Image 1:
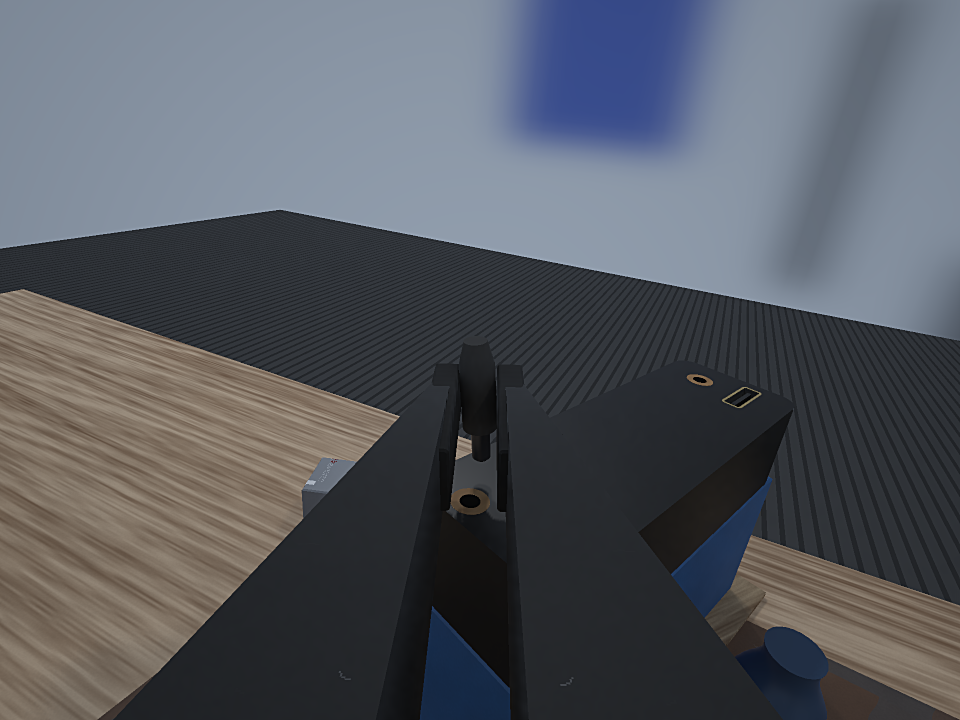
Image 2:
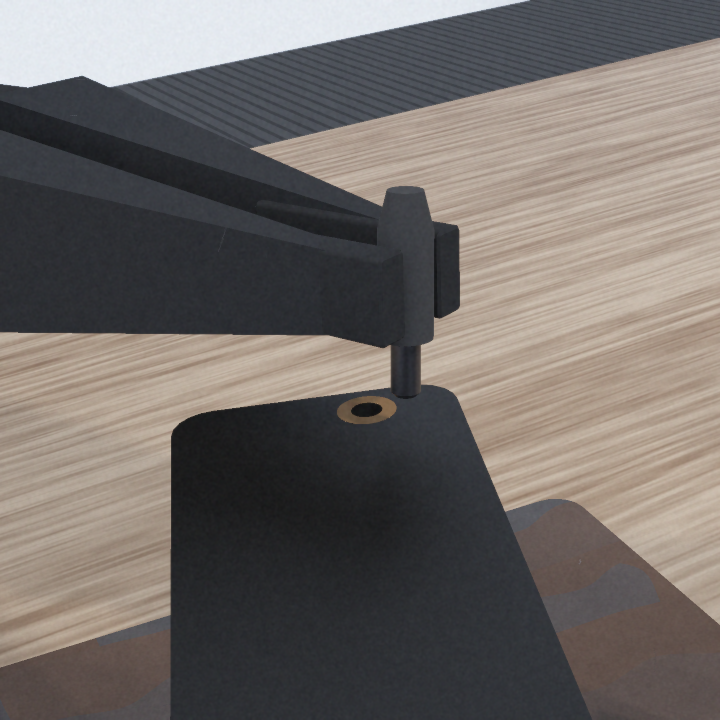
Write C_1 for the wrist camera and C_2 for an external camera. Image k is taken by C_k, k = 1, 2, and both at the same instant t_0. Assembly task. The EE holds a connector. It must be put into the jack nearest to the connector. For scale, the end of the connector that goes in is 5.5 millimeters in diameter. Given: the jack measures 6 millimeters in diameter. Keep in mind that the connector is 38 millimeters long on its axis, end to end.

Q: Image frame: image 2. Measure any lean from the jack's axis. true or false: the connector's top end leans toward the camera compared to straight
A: false
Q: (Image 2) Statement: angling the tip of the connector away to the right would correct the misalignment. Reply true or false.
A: true
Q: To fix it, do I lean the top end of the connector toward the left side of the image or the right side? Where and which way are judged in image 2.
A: Left side
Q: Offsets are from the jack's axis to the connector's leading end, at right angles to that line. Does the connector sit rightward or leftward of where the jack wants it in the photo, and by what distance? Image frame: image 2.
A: Rightward, 7 mm
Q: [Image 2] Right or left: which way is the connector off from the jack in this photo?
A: It's off to the right.
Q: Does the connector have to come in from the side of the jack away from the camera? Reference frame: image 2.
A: No
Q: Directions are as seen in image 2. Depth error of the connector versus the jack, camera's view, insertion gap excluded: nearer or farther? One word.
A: nearer
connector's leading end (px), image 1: (481, 458)
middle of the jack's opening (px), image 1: (470, 501)
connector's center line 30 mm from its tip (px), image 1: (476, 367)
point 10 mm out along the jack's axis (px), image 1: (472, 472)
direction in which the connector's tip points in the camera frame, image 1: [0.04, 0.91, 0.42]
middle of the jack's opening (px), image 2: (366, 409)
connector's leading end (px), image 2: (405, 395)
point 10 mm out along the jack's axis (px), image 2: (362, 362)
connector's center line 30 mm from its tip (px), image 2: (405, 234)
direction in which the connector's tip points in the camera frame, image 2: [0.01, 0.95, 0.33]
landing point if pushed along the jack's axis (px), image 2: (408, 428)
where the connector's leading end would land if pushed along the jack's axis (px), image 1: (479, 477)
